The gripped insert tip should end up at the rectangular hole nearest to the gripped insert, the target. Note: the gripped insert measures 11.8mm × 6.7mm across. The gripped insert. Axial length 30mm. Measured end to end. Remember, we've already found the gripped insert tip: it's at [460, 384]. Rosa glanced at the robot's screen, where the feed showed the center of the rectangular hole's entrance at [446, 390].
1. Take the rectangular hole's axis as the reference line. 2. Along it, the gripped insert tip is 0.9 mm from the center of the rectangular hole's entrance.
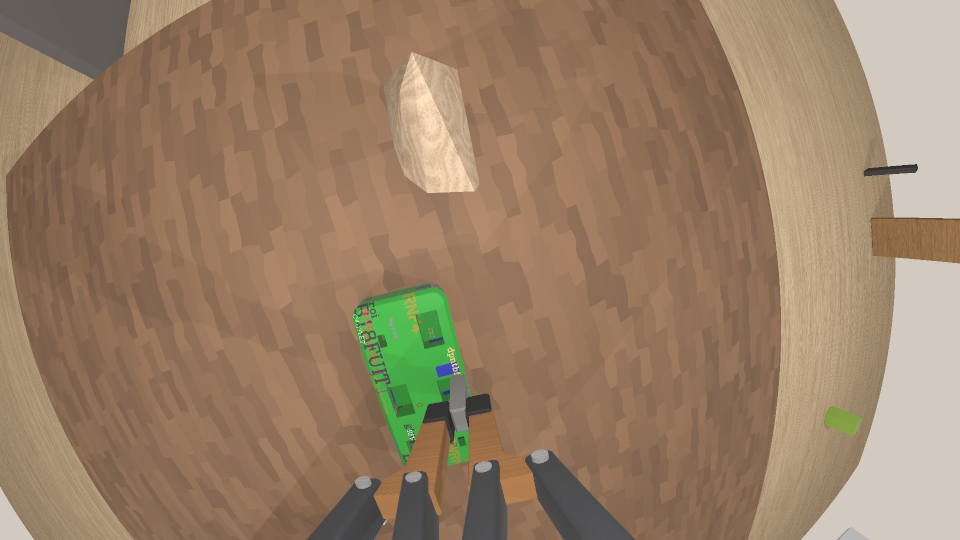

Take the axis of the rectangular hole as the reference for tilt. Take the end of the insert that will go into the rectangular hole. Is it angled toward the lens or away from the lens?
Toward the lens
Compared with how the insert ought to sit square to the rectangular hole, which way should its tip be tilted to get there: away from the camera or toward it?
Away from the camera
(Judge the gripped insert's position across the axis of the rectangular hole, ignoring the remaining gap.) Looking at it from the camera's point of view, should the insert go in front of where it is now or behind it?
behind
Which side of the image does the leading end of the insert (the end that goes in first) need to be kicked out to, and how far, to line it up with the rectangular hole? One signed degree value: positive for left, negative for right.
9°
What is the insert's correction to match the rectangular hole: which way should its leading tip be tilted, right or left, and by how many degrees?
Left, 9 degrees
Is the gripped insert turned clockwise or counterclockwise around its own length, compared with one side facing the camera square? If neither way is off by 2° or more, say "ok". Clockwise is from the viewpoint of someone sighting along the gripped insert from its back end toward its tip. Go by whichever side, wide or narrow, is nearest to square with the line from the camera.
counterclockwise
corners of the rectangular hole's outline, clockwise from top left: [436, 380], [450, 377], [456, 398], [442, 402]
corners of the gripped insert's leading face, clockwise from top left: [452, 376], [463, 374], [467, 392], [457, 394]
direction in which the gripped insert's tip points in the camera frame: [-0.05, -0.18, 0.98]
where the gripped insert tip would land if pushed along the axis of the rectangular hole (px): [460, 383]
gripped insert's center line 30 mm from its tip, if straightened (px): [470, 413]
